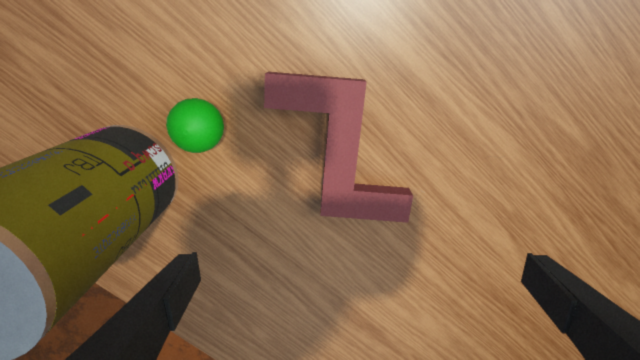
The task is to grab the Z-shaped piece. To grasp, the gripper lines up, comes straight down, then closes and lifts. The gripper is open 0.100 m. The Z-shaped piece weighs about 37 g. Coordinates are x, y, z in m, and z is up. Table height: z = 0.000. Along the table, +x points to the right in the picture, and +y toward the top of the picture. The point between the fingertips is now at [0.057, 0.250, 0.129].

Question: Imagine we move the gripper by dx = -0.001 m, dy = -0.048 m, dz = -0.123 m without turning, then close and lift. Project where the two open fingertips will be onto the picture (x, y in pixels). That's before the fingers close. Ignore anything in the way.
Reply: [265, 218] and [413, 219]

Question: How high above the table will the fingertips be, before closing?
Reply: 0.006 m

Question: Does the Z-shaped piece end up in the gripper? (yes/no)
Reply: no

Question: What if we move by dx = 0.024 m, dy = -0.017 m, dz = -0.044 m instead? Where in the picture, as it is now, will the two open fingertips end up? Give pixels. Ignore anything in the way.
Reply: [291, 241] and [520, 242]

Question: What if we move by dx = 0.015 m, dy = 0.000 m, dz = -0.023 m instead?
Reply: [260, 229] and [532, 230]

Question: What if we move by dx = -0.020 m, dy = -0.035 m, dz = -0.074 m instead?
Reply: [216, 240] and [401, 240]

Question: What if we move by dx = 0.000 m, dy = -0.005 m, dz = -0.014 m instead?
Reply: [214, 255] and [499, 255]
